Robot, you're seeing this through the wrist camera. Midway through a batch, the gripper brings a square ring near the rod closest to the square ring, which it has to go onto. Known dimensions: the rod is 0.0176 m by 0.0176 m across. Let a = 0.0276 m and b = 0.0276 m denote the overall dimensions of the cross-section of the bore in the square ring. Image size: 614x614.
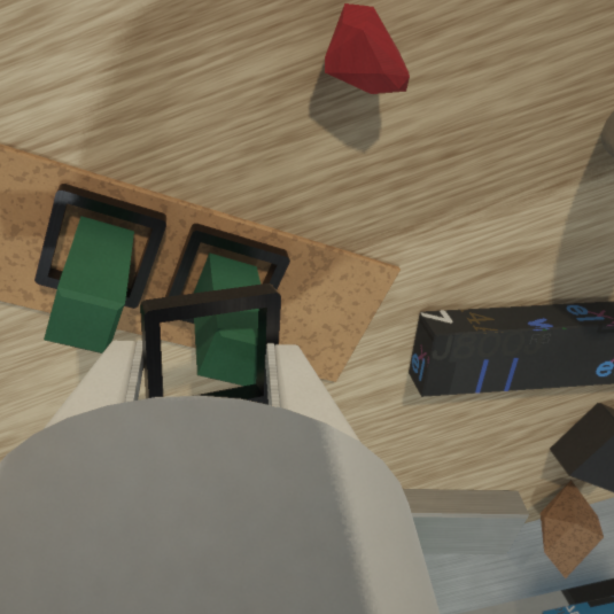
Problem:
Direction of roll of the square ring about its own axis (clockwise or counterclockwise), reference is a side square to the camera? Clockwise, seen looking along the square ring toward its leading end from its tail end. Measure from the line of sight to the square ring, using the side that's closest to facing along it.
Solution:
Clockwise
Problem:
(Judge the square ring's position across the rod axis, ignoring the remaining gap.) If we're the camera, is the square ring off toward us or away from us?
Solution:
toward us
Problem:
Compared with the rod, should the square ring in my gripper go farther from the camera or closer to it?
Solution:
It should go farther from the camera.
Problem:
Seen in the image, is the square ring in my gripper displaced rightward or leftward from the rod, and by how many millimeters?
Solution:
Leftward, 7 mm
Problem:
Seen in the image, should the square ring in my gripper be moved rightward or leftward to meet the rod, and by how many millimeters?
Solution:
Rightward, 7 mm
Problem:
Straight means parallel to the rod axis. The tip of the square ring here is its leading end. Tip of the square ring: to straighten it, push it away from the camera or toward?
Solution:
Toward
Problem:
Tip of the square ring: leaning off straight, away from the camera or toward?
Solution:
Away
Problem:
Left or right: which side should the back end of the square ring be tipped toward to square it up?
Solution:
Left
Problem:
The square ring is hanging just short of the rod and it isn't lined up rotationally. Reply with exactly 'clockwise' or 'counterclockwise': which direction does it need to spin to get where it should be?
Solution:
clockwise
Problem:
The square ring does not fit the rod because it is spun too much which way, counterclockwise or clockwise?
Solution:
counterclockwise
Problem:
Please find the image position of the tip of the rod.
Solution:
(236, 362)
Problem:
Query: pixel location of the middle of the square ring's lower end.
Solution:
(208, 349)
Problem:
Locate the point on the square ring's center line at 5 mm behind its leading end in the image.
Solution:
(214, 359)
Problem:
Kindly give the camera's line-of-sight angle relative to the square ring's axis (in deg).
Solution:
35.6°
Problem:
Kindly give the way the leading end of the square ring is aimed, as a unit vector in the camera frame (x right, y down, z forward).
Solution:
[-0.32, -0.40, 0.86]
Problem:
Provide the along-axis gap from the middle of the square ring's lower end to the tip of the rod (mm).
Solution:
5 mm
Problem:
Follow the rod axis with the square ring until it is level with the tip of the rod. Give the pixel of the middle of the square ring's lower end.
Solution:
(207, 337)
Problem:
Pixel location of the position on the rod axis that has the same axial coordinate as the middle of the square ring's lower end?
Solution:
(238, 374)
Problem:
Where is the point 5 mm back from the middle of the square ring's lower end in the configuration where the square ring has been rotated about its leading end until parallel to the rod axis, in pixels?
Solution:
(209, 361)
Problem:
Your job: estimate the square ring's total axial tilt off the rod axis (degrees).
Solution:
13.8°
